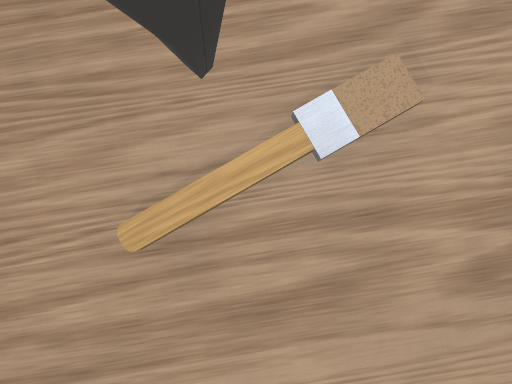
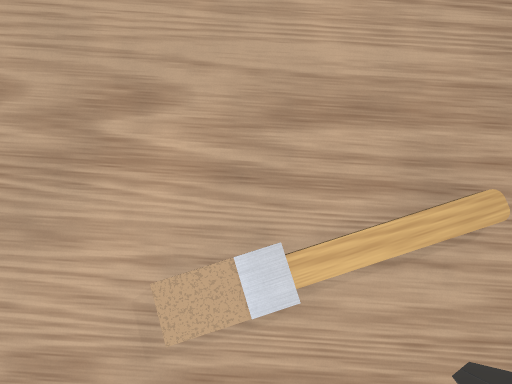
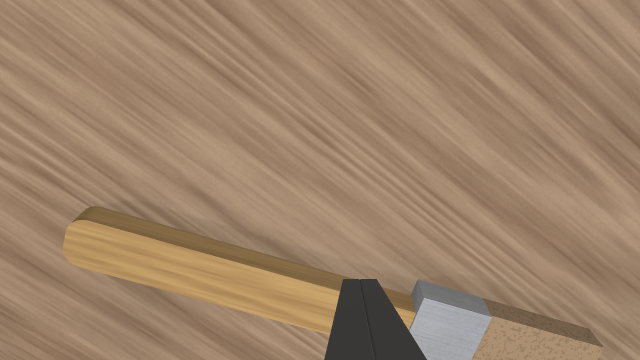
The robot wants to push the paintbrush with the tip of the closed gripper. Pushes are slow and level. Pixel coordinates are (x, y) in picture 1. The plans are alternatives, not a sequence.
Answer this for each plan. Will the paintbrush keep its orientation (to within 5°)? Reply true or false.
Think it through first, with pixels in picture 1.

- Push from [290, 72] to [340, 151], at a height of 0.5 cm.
Center of mass: [287, 147]
Looking along the push, its line passes 2.6 cm left of the center of mass.
Pushing on the left turns it clockwise.
Answer: false

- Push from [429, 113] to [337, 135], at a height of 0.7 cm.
Center of mass: [287, 147]
The line of the push goes through the center of mass.
The fingertip meets that side 73° from head-on, so it slides along it, and the force ends up right of the center of mass.
That turns it counterclockwise.
Answer: false

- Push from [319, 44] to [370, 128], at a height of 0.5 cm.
Center of mass: [287, 147]
Looking along the push, its line passes 4.9 cm left of the center of mass.
Pushing on the left turns it clockwise.
Answer: false

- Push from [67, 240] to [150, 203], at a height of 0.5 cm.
Center of mass: [287, 147]
Looking along the push, its line passes 0.2 cm left of the center of mass.
That leaves almost no lever to turn it.
Answer: true

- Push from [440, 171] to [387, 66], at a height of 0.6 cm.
Center of mass: [287, 147]
Looking along the push, its line passes 7.6 cm right of the center of mass.
Pushing on the right turns it counterclockwise.
Answer: false
